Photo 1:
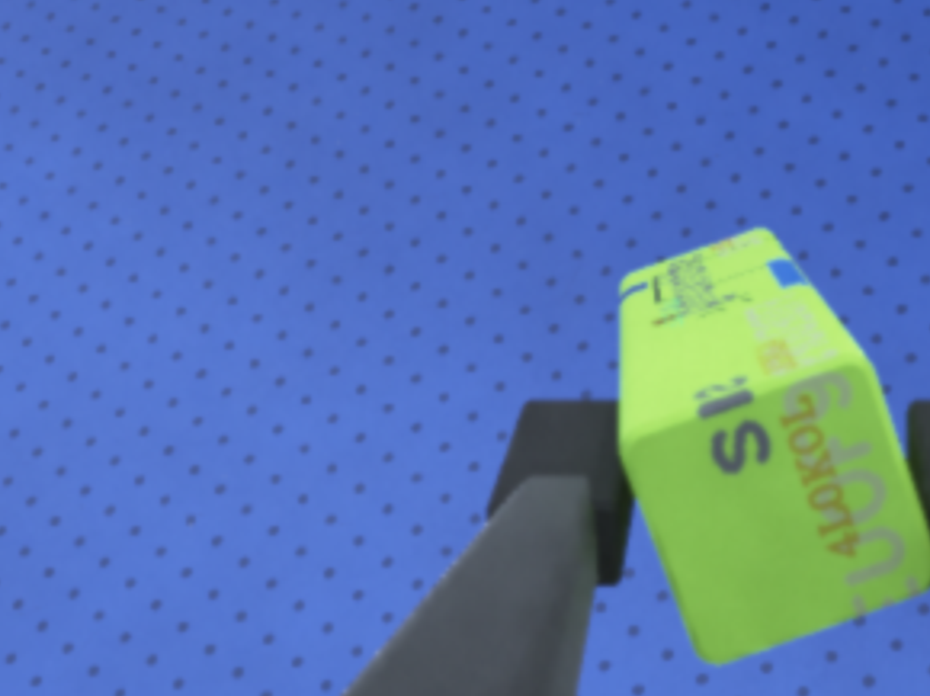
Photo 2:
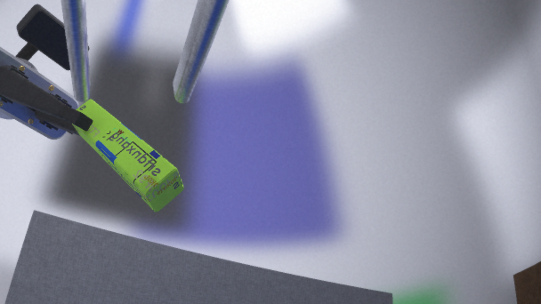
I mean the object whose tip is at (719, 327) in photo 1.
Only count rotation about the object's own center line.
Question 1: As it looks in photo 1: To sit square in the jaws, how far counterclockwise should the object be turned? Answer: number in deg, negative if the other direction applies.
-19
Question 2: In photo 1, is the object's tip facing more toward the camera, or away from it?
away
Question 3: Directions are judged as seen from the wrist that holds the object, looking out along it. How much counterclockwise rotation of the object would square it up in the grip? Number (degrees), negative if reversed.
-19
